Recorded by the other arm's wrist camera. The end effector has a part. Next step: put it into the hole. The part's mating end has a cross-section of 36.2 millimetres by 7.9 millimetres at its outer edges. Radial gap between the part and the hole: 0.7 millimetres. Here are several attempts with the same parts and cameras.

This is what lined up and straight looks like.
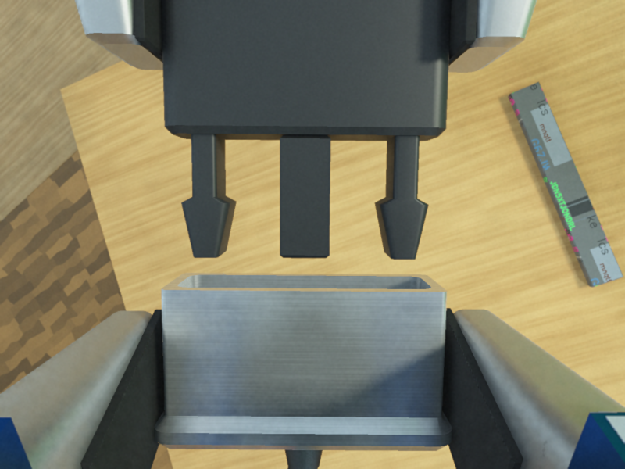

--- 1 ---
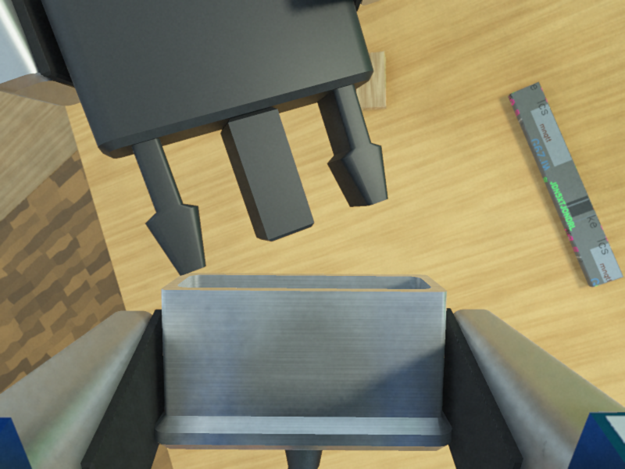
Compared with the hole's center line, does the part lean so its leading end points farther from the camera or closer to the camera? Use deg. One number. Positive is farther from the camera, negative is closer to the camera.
+1
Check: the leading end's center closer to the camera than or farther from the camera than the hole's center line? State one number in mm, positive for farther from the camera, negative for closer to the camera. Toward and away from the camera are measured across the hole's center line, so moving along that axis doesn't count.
-1.4
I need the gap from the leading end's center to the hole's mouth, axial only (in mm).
7.6

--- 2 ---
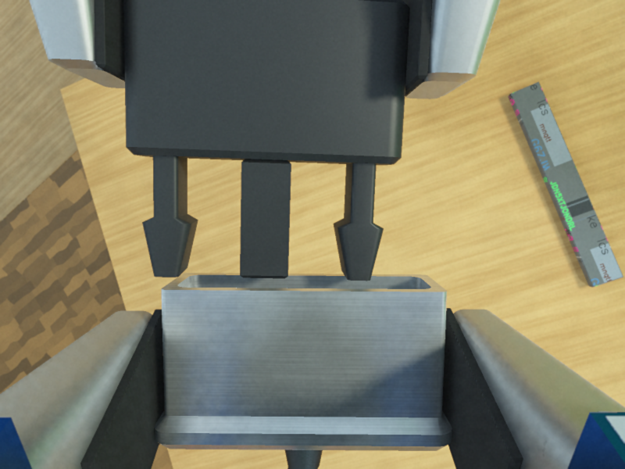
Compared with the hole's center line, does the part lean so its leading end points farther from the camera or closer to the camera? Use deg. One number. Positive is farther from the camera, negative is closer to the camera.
+1
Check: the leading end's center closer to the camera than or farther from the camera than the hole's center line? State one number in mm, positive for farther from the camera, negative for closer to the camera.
+2.1
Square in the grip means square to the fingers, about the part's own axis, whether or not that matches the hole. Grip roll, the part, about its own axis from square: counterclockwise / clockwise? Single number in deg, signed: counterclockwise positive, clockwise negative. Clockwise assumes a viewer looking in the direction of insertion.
+4
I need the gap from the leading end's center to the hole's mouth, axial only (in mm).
0.9

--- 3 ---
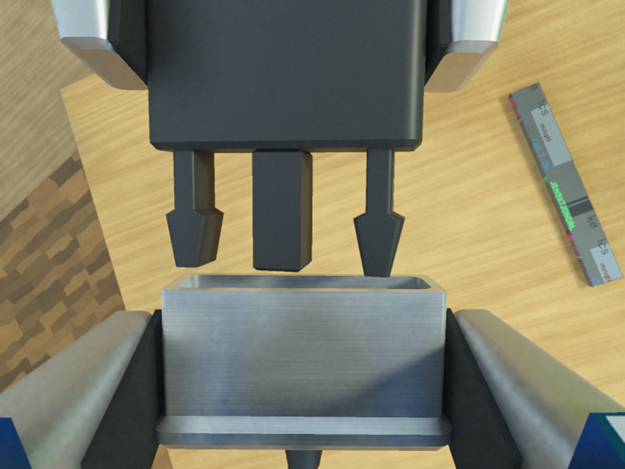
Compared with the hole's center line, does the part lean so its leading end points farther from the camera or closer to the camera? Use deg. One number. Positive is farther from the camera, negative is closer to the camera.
0
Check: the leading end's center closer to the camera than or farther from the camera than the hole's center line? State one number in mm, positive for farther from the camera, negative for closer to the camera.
0.0
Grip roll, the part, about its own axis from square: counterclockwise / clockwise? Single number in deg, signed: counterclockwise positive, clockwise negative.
-12
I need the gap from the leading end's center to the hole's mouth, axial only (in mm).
2.2

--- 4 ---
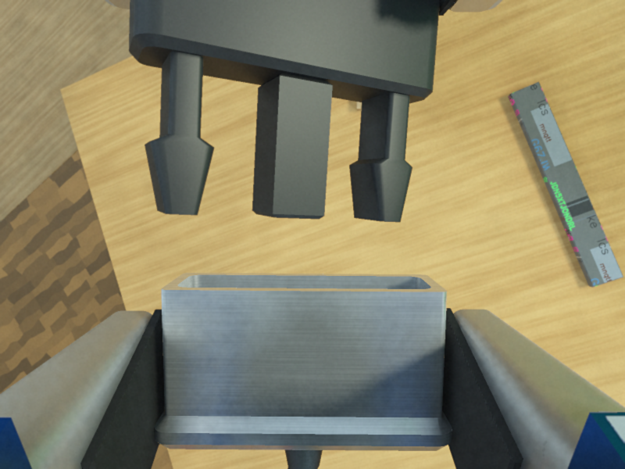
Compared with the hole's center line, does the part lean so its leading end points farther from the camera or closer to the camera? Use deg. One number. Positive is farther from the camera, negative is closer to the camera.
-1
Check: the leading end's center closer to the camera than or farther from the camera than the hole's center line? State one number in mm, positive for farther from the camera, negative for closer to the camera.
-8.0
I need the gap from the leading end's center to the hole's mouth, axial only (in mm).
10.6

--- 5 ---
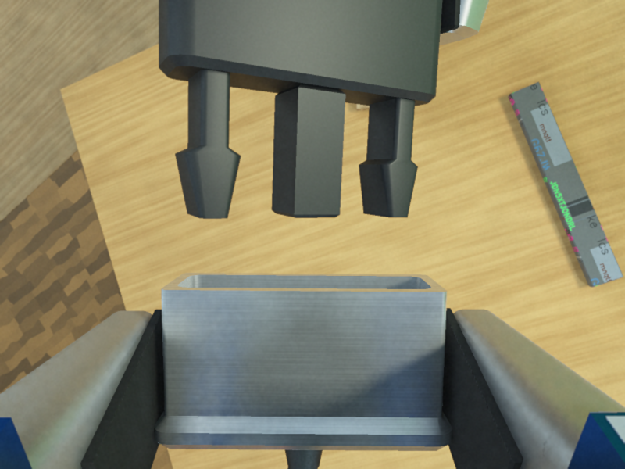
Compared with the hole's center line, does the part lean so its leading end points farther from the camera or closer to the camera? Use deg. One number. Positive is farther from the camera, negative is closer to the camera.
+1
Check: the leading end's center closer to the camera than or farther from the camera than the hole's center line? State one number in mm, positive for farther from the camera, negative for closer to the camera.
-2.7
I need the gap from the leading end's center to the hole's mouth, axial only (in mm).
10.4

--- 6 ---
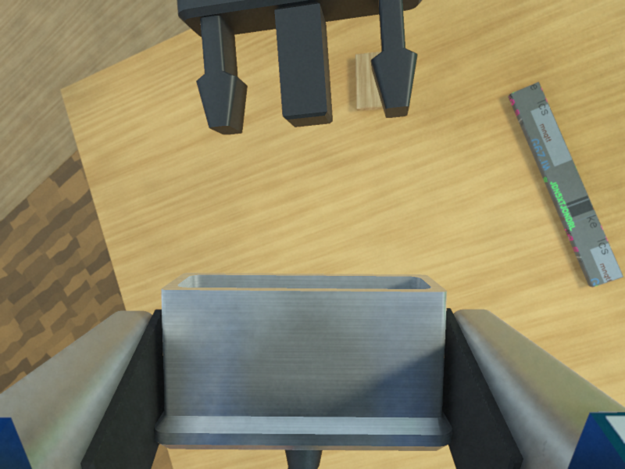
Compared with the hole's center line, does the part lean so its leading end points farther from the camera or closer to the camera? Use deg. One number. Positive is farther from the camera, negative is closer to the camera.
-4
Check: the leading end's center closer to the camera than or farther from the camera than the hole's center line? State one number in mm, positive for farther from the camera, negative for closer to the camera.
+8.4
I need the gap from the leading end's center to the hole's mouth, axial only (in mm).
25.3

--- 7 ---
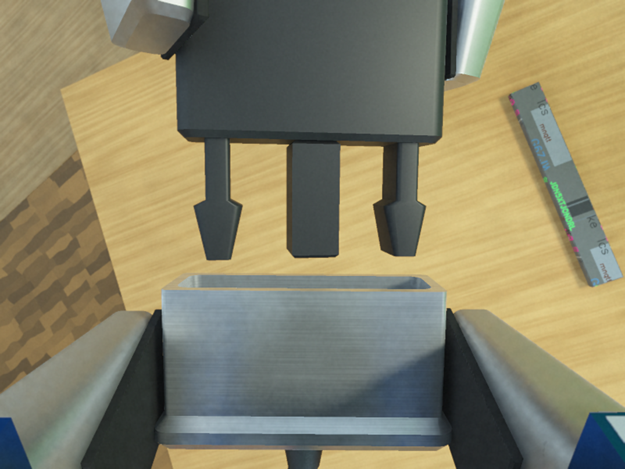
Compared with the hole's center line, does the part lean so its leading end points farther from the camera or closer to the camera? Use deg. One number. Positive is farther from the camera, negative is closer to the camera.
0
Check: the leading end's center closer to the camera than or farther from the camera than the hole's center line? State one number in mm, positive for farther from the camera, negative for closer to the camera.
+3.1
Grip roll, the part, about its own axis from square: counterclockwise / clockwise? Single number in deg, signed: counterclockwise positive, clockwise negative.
-22
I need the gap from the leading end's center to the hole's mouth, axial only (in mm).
3.7
